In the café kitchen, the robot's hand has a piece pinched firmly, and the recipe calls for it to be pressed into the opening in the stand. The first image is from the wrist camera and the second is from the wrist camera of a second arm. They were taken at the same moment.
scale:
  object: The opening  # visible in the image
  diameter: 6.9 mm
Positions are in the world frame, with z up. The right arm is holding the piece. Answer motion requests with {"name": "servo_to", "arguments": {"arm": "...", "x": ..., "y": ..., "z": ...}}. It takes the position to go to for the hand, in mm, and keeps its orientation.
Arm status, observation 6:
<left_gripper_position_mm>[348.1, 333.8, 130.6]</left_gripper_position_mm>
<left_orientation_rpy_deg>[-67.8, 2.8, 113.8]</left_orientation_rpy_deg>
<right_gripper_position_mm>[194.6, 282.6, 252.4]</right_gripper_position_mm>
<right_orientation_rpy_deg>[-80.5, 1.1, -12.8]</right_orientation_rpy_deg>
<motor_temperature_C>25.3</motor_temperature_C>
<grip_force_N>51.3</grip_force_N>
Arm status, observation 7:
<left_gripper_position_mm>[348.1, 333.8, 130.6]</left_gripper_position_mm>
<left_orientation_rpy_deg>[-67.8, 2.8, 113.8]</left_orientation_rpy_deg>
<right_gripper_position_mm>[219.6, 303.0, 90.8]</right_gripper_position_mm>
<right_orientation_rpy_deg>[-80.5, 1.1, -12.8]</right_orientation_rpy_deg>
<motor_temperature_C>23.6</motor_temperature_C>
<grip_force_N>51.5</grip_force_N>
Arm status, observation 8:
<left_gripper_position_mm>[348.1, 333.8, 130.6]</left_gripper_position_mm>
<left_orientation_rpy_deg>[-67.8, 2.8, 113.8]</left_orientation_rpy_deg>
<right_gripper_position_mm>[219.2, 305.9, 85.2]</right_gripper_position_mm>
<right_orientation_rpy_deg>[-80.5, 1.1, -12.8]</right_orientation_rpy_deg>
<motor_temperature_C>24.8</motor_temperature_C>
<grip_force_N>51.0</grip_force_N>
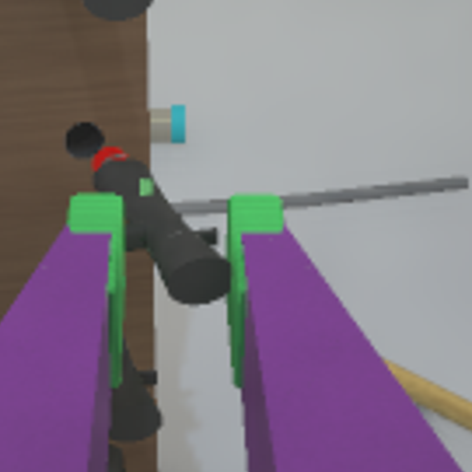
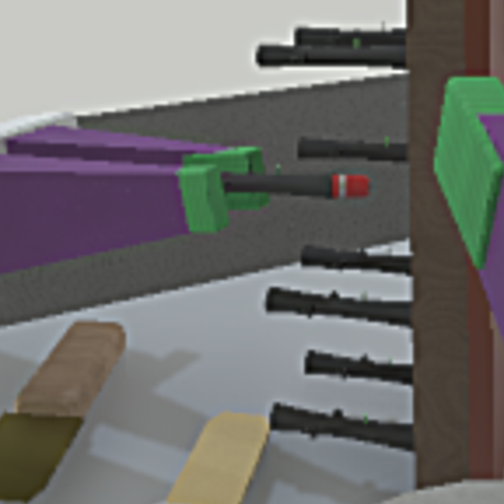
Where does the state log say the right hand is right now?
[219.2, 305.9, 85.2]

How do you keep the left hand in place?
{"name": "servo_to", "arguments": {"arm": "left", "x": 348.1, "y": 333.8, "z": 130.6}}
